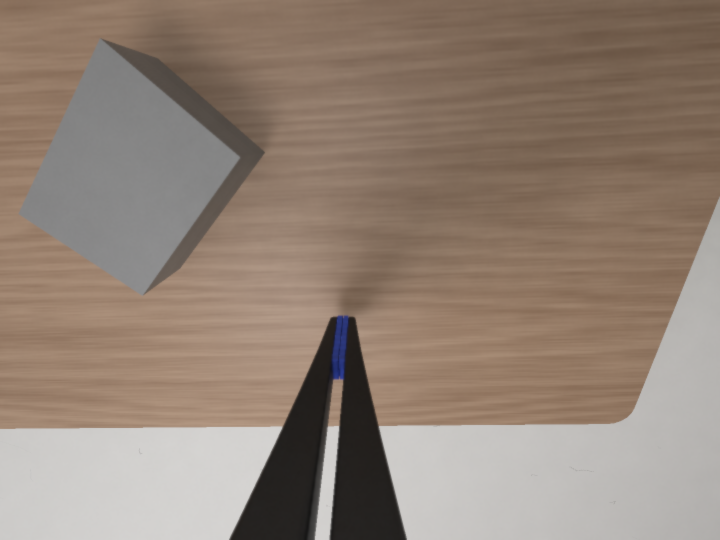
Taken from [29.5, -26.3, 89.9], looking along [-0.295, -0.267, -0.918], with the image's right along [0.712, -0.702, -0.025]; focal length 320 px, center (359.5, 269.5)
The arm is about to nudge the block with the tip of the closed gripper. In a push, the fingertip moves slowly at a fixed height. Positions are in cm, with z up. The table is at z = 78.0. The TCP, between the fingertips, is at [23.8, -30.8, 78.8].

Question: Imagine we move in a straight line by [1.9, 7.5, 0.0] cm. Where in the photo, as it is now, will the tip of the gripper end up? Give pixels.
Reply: [219, 150]

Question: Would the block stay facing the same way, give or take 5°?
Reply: No

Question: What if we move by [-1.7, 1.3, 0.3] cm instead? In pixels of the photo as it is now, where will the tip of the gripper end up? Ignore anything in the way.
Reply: [292, 332]

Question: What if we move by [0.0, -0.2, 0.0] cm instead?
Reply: [346, 326]
